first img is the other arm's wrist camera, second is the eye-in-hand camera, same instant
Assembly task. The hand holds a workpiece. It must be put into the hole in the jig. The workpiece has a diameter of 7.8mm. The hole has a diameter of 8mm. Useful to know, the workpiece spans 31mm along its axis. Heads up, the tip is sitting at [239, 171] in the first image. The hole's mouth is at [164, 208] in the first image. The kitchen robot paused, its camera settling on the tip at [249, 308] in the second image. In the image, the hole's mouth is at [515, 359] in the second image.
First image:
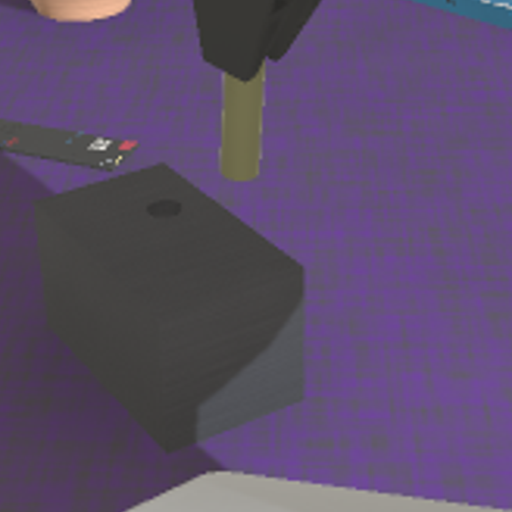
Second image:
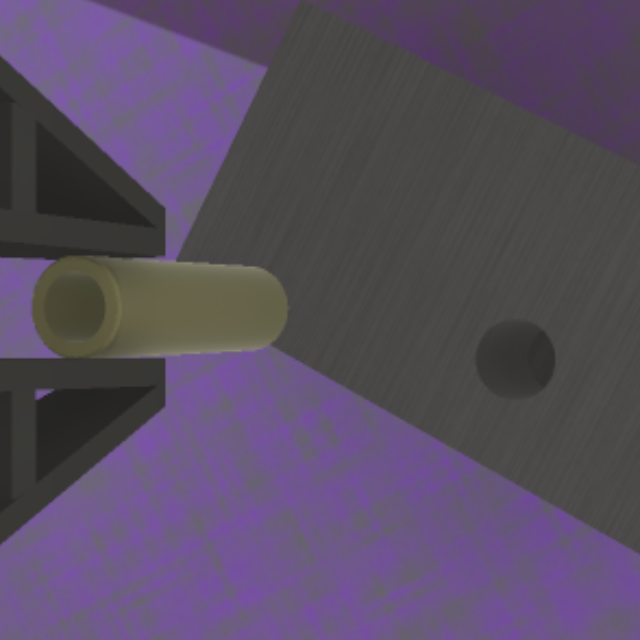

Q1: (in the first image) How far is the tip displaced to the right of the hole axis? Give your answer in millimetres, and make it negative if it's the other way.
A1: 15.8

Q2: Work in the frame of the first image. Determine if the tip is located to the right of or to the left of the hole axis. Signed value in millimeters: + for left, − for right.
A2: -15.8

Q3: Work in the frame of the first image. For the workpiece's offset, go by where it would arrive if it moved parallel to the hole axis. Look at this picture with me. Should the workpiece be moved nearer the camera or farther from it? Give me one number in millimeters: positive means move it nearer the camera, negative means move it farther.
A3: -15.8 mm

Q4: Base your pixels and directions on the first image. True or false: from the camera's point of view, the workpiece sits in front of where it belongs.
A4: True

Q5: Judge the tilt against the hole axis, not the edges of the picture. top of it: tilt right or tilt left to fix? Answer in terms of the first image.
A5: left
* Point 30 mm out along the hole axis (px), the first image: [156, 79]
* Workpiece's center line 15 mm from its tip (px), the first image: [243, 102]
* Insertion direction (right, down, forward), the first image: [0.05, 0.86, 0.51]
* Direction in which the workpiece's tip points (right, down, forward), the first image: [-0.02, 0.85, 0.53]
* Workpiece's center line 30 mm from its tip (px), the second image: [79, 307]
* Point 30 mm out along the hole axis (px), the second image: [439, 362]
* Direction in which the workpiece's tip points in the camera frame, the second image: [0.35, -0.02, 0.94]
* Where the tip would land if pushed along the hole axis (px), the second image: [306, 312]
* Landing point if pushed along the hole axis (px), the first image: [241, 241]
